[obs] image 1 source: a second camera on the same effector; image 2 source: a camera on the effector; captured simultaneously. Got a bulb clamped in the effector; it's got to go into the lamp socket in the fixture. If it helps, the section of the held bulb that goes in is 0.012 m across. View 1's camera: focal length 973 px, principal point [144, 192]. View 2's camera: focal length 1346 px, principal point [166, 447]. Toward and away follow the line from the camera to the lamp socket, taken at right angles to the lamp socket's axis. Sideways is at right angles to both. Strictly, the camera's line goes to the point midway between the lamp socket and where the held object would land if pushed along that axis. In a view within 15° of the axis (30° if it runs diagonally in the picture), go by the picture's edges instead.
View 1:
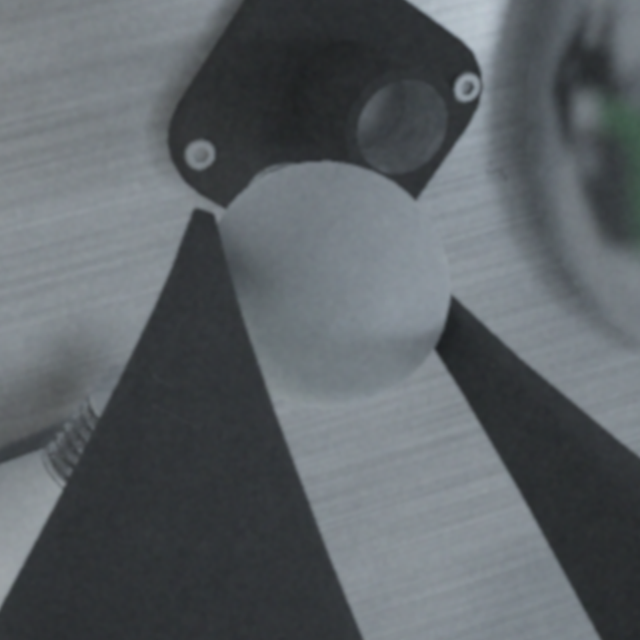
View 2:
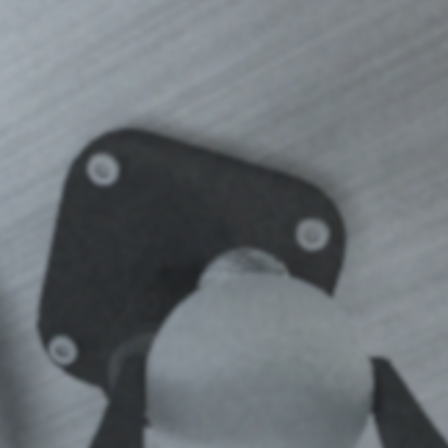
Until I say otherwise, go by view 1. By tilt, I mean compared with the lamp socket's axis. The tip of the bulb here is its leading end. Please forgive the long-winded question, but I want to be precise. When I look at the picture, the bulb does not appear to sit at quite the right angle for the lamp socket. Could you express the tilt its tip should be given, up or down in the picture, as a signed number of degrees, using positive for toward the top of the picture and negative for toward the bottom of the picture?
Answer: +3.1°
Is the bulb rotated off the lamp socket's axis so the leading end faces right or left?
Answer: right
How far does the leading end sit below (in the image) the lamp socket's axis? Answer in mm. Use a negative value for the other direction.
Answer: 9
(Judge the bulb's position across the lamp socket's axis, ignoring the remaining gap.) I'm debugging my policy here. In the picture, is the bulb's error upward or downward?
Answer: Downward
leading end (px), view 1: [286, 206]
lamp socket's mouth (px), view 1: [402, 127]
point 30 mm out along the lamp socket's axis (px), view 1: [537, 205]
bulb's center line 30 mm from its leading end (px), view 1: [329, 295]
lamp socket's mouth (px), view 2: [154, 376]
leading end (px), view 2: [244, 291]
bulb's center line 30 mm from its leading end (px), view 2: [260, 402]
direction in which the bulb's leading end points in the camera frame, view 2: [-0.01, -0.49, 0.87]
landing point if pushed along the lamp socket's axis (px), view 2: [245, 287]
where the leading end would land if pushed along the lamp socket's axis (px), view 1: [282, 203]
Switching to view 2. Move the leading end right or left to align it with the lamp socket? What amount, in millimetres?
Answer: left, 6 mm
